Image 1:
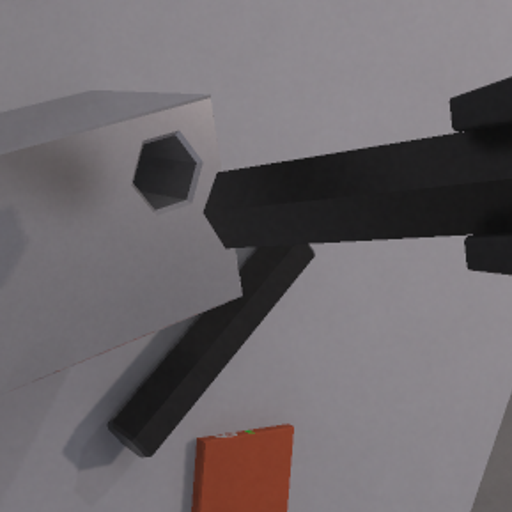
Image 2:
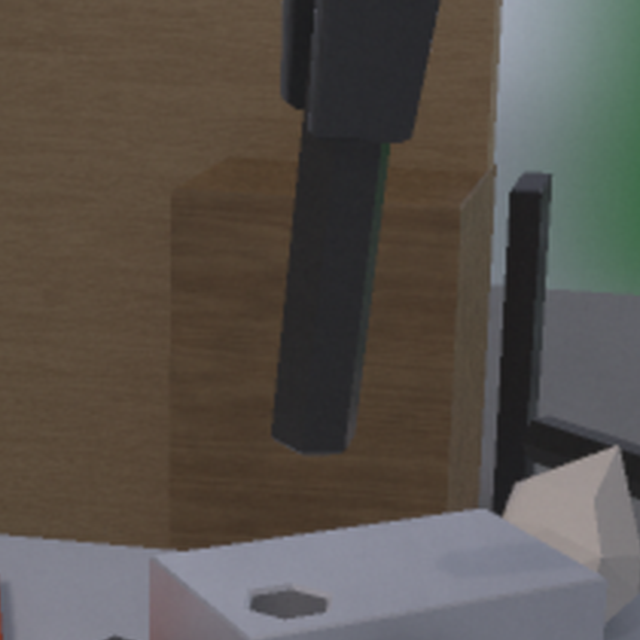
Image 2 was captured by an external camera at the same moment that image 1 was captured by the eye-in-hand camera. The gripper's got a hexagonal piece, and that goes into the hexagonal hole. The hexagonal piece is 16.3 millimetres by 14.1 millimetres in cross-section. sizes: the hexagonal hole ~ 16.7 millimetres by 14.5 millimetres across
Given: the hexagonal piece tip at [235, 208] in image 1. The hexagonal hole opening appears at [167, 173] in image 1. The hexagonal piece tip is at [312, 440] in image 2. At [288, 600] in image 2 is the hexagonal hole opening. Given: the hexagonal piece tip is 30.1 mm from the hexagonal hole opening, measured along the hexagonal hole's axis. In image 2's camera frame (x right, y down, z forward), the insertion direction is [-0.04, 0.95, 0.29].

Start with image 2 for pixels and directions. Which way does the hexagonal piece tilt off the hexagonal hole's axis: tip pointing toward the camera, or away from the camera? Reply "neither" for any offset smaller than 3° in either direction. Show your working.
If it were straight, the hexagonal piece would be seen about 73° from end-on
It's seen about 64° from end-on
Its rear end leans 73 - 64 = 9° toward the camera, so its tip points away from the camera
Answer: Away
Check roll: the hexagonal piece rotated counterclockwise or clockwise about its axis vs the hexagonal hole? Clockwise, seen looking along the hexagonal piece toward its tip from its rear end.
Clockwise
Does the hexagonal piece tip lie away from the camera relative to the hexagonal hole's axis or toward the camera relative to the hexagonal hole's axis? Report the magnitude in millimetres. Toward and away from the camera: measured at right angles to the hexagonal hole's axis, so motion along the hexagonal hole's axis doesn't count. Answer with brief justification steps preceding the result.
Image 2: tip at [312, 440], hexagonal hole at [288, 600]
Image 1: tip at [235, 208], hexagonal hole at [167, 173]
Let g be the gap along the axis, d the offset away from image 2's camera, and s the offset to the right in image 2
s ≈ 3.8 mm
In image 2 it looks 29.8 mm out along the axis: 0.93 g + 0.37 d = 29.8
In image 1 it looks 4.8 mm across the axis (down is positive): 1.0 d - 0.08 s = 4.8
Solving: g = 30.0 mm, d = 5.1 mm
Answer: 5.1 mm away
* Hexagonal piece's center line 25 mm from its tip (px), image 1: [322, 199]
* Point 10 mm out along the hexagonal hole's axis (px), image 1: [195, 177]
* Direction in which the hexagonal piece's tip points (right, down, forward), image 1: [-0.56, 0.05, 0.82]
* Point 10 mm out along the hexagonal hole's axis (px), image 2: [289, 550]
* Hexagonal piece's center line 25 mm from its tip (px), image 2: [326, 316]
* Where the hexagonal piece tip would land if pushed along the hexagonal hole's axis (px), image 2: [308, 591]
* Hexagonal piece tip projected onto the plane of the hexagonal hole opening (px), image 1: [148, 193]
